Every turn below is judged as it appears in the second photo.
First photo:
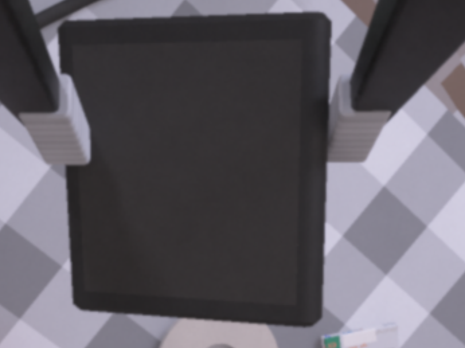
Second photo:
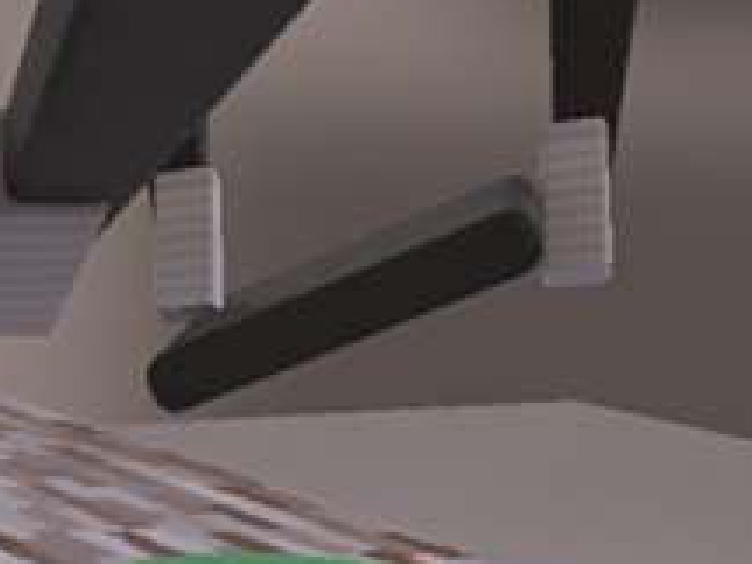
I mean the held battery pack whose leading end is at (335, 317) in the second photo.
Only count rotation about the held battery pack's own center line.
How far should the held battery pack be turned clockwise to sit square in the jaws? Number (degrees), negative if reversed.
18

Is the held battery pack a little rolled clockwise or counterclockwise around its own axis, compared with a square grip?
Counterclockwise
